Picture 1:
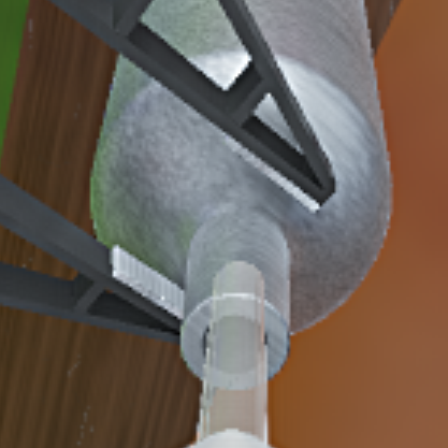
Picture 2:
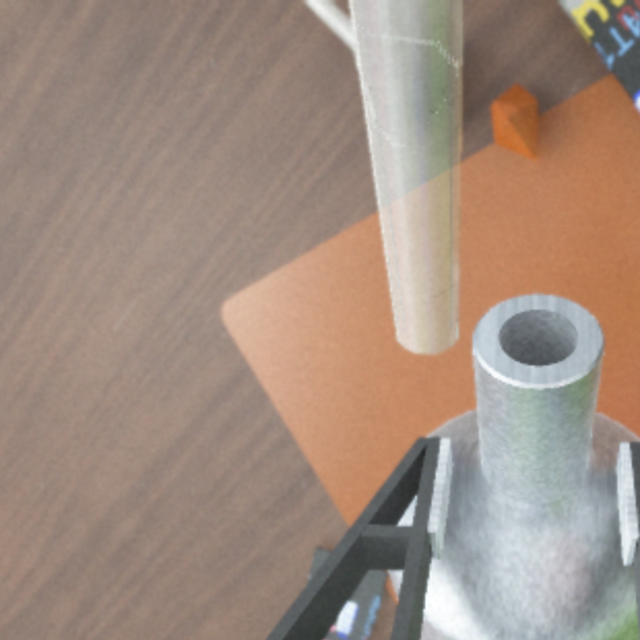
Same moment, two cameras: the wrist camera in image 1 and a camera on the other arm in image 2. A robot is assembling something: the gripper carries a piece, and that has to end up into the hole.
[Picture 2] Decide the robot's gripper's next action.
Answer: Swing the piece's rear end 3° to the left, pivoting on its tip. Shift the piece 12.5 mm to the right and 8.1 mm away from the viewer. Then push it straight in.
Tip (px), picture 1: (238, 283)
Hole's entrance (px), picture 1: (235, 344)
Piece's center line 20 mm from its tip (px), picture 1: (234, 379)
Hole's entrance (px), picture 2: (538, 336)
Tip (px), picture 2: (427, 333)
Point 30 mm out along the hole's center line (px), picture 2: (546, 82)
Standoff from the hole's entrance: 9.1 mm
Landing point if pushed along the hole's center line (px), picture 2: (436, 391)
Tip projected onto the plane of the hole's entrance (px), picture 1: (240, 248)
